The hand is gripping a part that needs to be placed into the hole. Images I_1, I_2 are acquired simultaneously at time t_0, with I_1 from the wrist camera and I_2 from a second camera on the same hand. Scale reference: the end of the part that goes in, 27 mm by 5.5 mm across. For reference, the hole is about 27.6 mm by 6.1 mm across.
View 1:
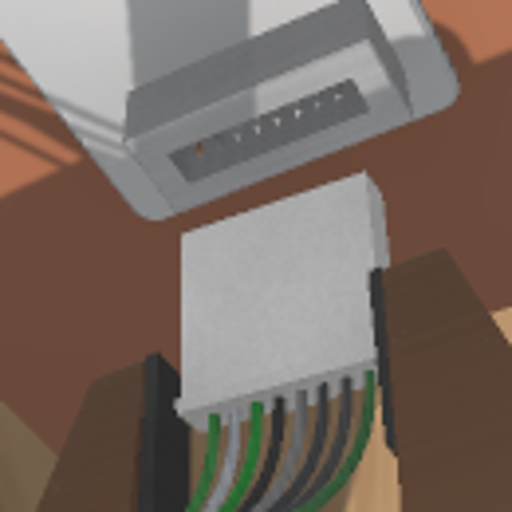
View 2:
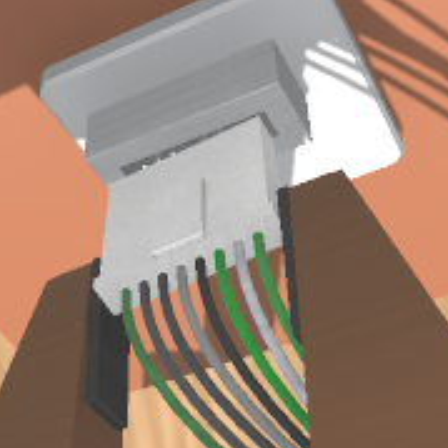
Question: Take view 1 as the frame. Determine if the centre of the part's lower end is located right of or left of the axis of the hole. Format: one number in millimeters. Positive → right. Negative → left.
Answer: 1.2
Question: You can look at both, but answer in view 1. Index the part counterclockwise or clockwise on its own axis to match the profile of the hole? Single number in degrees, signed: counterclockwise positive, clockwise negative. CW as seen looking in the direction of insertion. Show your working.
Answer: Across its leading end, its midline runs from [191, 243] to [373, 181]
Matched to the hole, that would run from [190, 241] to [374, 182]
So it's rolled about 1° counterclockwise
So: -1
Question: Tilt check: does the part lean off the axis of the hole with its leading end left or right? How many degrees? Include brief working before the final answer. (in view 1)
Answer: Leading end at [279, 212]
20 mm back along its center line: [287, 343]
If it were straight, that would be at [284, 323]
The difference has a component of 2.3 px right
At about 8.2 px/mm, that's 2.3 / 8.2 = 0.3 mm
Its rear end leans asin(0.3 / 20) = 1° that way, so its leading end points left
So: left, 1°
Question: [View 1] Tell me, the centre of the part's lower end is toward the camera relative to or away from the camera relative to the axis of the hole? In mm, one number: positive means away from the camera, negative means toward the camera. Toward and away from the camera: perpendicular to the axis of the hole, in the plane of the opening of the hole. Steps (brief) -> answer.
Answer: View 1: leading end at [279, 212], hole at [267, 132]
View 2: leading end at [190, 162], hole at [197, 151]
Let g be the gap along the axis, d the offset away from view 1's camera, and s the offset to the right in view 1
s ≈ 1.2 mm
In view 1 it looks 10.6 mm out along the axis: 0.62 g + 0.78 d = 10.6
In view 2 it looks 1.7 mm out along the axis: 0.68 g - 0.73 d = 1.7
Solving: g = 9.2 mm, d = 6.3 mm
So: 6.3
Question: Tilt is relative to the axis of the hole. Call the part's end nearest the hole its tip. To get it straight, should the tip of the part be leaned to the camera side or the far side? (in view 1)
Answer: Lean it 12° to the far side.
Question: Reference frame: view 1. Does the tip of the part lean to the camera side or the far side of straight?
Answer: It leans to the camera side, by 12°.
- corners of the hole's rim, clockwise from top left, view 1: [166, 154], [352, 77], [371, 111], [188, 184]
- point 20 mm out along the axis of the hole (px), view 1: [271, 234]
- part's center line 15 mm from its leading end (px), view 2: [190, 215]
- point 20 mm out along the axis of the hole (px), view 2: [201, 237]
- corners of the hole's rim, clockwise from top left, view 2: [118, 167], [264, 110], [279, 135], [136, 189]
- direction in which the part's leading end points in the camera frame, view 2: [0.02, -0.58, 0.81]
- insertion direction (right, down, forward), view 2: [0.00, -0.73, 0.68]
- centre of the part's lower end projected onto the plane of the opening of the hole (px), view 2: [189, 124]
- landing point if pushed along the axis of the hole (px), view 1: [278, 167]
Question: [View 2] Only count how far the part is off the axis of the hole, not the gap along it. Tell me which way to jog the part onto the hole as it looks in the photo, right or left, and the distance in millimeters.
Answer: Right, 1.2 millimeters
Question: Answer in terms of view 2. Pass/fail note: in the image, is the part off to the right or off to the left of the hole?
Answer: Off to the left
